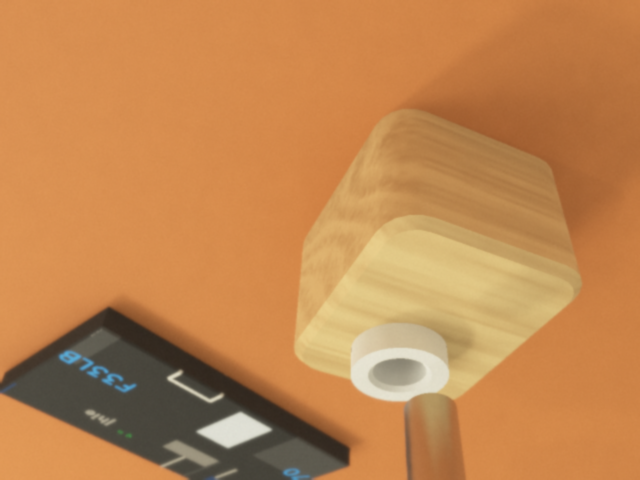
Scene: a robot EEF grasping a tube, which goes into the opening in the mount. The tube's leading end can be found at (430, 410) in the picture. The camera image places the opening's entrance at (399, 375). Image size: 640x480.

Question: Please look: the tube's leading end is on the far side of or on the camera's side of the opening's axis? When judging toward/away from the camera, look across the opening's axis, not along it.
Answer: camera's side
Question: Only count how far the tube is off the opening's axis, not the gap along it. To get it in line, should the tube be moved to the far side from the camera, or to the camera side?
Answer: To the far side from the camera, 4.0 mm.
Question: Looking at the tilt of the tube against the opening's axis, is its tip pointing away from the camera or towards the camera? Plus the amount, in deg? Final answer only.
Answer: away, 10°
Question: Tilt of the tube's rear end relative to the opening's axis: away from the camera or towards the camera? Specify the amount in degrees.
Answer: towards, 10°
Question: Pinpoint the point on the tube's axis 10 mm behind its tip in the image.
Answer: (434, 452)
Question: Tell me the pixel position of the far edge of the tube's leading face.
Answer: (430, 427)
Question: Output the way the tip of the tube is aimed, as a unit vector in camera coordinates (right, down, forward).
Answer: [0.05, -0.61, 0.79]
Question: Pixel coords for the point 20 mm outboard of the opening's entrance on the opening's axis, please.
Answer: (402, 464)
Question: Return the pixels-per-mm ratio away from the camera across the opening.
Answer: 2.5
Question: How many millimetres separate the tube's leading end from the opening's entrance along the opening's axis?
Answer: 10.7 mm
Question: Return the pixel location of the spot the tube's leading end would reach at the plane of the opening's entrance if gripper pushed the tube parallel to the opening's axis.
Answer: (427, 364)
